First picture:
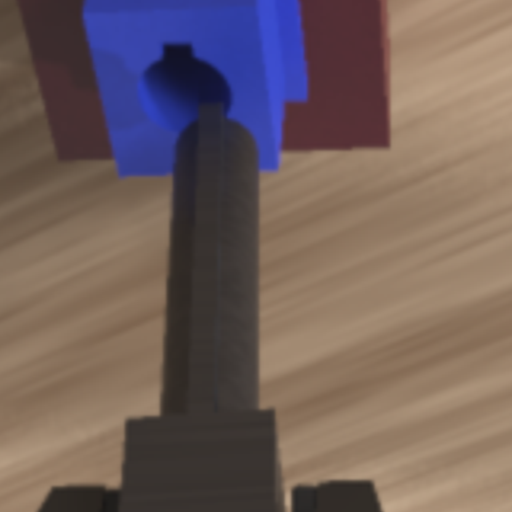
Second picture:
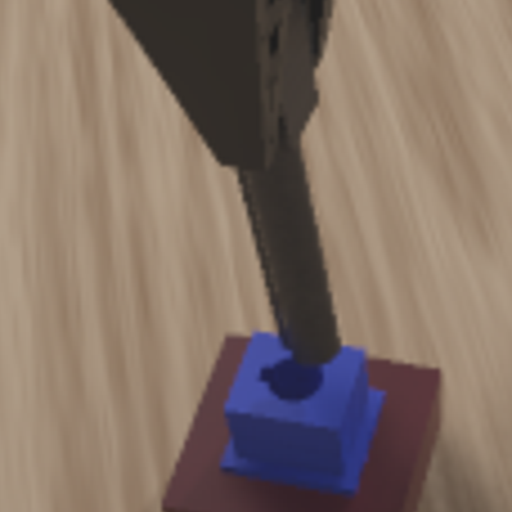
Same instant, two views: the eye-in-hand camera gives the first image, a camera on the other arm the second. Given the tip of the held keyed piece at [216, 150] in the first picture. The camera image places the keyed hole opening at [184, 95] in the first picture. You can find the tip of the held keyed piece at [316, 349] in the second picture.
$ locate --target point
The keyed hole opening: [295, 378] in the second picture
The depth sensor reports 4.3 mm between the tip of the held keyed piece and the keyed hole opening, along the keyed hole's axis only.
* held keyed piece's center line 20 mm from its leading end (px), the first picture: [213, 283]
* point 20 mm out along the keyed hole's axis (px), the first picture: [165, 242]
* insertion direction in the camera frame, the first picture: [0.01, -0.80, 0.61]
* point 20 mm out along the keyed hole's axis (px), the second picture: [281, 294]
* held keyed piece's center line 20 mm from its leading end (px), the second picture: [294, 252]
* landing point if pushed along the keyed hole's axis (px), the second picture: [318, 366]
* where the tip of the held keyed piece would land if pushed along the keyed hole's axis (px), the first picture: [220, 120]
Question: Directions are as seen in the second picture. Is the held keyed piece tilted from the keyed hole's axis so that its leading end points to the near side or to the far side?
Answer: near side
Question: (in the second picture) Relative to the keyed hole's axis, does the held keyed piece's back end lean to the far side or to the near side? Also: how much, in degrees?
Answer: 5.7° to the far side
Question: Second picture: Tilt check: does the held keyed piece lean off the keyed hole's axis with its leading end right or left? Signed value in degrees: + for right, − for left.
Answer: 3.6
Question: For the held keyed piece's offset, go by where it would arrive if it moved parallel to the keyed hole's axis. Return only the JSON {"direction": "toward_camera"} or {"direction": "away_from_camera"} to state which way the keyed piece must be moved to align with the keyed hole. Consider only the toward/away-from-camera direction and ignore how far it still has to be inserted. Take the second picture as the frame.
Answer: {"direction": "toward_camera"}
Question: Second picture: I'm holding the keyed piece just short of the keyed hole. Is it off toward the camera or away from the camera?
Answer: It's off away from the camera.
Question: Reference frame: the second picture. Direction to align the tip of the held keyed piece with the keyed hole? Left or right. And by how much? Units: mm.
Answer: 3.7 mm left
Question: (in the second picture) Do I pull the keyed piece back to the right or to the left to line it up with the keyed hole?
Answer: left
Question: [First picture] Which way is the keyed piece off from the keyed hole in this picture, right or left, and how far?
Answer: Right, 3.4 mm
